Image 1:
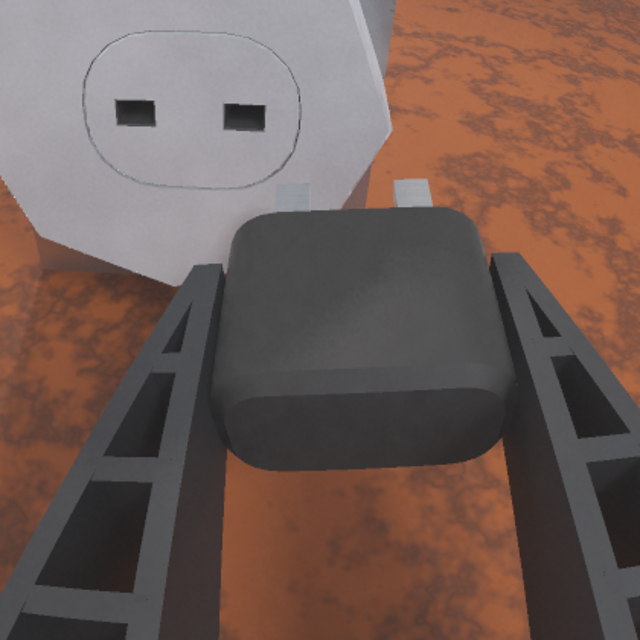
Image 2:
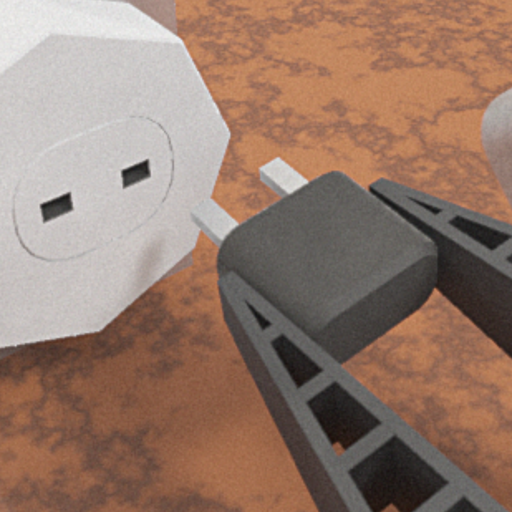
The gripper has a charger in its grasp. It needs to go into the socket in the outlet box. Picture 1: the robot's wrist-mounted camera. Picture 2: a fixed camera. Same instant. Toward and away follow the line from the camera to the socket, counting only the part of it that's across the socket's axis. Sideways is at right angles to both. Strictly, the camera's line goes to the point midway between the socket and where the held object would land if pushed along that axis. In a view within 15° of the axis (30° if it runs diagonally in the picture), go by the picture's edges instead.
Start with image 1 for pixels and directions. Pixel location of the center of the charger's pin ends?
(351, 188)
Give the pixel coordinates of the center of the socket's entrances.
(189, 115)
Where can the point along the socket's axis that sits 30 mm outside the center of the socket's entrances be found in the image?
(158, 201)
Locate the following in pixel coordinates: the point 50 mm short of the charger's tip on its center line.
(364, 409)
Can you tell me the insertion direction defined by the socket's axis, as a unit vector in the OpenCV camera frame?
[-0.04, -0.66, 0.75]
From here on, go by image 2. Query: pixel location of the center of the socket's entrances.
(97, 190)
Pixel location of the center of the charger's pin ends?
(234, 187)
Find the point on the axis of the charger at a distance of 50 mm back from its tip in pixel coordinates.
(365, 303)
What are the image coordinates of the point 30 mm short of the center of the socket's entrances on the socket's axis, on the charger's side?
(163, 255)
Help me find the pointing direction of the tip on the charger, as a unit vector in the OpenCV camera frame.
[-0.59, -0.53, 0.60]
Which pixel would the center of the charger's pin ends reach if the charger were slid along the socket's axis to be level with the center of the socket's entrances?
(208, 166)
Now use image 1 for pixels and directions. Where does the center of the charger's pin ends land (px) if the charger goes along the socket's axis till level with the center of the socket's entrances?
(349, 156)
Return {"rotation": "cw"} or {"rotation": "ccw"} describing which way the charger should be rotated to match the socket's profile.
{"rotation": "cw"}
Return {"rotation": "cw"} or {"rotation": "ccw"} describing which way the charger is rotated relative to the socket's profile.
{"rotation": "ccw"}
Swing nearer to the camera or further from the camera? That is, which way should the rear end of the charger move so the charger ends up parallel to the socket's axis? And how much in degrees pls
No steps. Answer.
nearer, 3 deg
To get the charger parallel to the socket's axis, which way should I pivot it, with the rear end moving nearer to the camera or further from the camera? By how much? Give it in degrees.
nearer, 3 deg
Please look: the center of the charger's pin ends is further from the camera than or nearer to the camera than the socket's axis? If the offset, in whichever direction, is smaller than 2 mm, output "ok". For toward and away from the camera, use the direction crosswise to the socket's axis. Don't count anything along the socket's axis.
further
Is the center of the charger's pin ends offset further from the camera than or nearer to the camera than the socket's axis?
further
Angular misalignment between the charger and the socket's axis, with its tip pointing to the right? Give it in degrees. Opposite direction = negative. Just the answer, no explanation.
0
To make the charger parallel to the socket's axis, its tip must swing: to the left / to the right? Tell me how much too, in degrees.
0 deg
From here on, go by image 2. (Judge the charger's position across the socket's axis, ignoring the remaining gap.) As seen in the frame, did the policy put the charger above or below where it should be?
Above
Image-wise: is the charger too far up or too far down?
Too far up
